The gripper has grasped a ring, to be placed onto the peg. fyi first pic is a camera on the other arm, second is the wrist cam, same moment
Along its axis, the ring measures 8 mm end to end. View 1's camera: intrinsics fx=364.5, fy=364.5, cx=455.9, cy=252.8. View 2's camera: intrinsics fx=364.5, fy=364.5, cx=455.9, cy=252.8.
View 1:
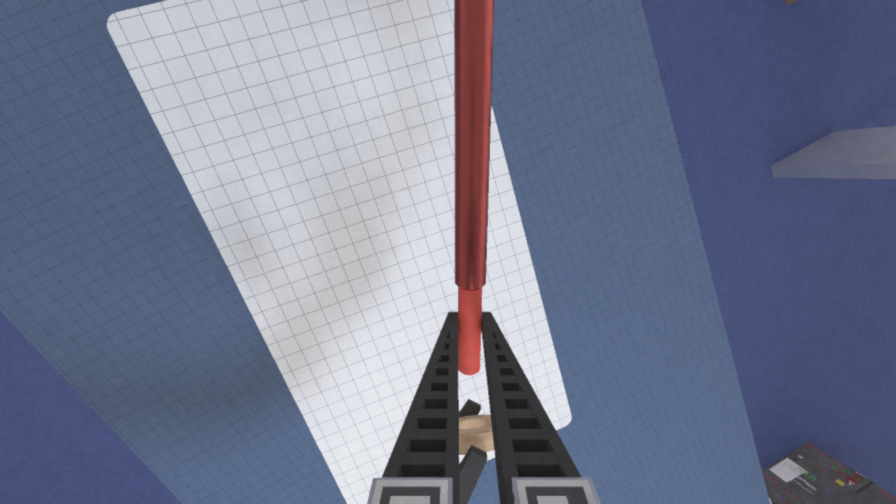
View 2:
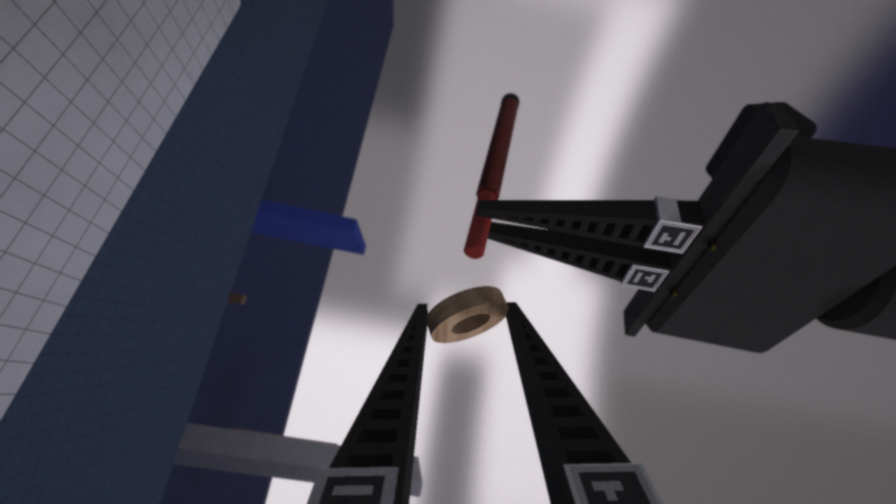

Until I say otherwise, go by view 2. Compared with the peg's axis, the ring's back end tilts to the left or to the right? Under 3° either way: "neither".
right
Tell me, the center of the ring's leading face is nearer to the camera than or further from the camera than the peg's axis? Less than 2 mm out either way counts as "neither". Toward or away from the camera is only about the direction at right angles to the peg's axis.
neither
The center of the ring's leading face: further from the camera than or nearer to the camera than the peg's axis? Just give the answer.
further
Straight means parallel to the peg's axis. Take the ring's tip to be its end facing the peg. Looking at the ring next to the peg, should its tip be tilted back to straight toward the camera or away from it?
Its tip should be tilted back away from the camera.
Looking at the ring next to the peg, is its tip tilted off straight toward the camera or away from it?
Its tip is tilted off toward the camera.
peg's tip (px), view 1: (469, 369)
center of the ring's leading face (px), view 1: (471, 423)
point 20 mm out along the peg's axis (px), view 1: (468, 406)
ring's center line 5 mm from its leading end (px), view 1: (473, 435)
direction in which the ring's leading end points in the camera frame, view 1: [-0.12, -0.97, 0.21]
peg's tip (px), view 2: (473, 253)
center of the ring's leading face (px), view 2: (464, 307)
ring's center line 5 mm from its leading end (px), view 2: (468, 318)
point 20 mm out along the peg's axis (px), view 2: (464, 288)
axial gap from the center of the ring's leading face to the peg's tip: 28 mm
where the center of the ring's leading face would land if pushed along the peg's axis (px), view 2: (476, 256)
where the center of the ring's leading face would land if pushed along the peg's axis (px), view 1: (472, 372)
